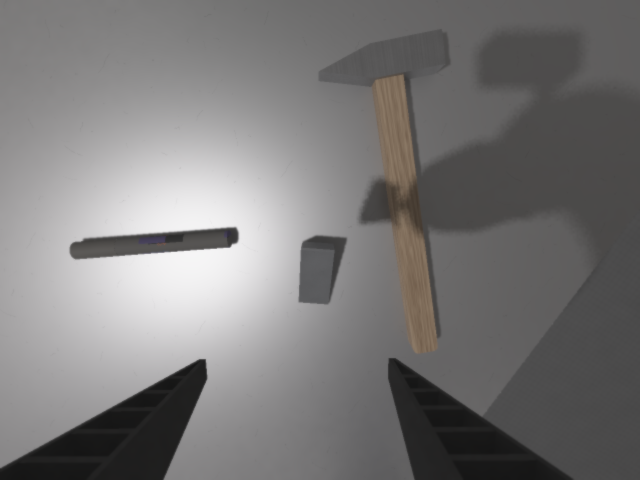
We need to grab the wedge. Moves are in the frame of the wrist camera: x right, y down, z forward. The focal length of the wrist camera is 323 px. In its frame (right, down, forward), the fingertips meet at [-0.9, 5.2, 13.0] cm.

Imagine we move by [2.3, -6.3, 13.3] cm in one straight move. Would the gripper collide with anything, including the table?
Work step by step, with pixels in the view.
Path of the gripper's tip: [297, 368] to [337, 226]
Height above the table: 17.6 cm to 3.3 cm
Nothing is in the way.
Answer: No
